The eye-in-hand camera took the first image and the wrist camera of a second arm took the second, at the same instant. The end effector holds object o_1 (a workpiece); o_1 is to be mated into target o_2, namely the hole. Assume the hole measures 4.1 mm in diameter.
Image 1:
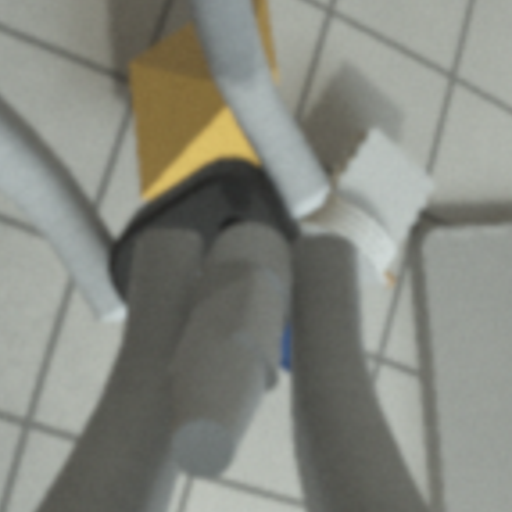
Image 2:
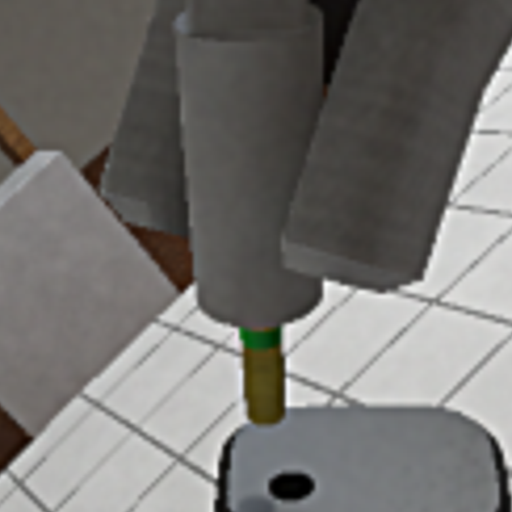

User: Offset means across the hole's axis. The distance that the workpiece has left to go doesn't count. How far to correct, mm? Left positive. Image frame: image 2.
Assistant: -2 mm
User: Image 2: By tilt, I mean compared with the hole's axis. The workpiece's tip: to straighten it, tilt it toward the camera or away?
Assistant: Toward, by 3°.
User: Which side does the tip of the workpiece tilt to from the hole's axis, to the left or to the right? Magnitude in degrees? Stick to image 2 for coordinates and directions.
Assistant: 0°
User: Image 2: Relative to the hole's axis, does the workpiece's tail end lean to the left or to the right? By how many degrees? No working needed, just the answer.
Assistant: 0°
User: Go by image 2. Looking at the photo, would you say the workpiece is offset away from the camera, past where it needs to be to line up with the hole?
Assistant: Yes
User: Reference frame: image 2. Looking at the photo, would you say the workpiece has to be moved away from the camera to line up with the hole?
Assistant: No
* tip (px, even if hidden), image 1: (254, 246)
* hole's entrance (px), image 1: (232, 229)
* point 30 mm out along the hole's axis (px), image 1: (224, 279)
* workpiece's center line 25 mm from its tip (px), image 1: (245, 283)
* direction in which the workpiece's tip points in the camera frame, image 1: [0.02, -0.28, 0.96]
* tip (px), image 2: (265, 414)
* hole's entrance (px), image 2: (291, 486)
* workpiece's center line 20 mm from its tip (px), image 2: (256, 222)
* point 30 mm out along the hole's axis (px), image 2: (279, 188)
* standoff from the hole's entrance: 6 mm
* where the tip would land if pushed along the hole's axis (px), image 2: (269, 468)
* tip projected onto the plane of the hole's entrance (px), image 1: (255, 236)
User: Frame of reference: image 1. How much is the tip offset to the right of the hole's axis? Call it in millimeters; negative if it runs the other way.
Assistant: 3
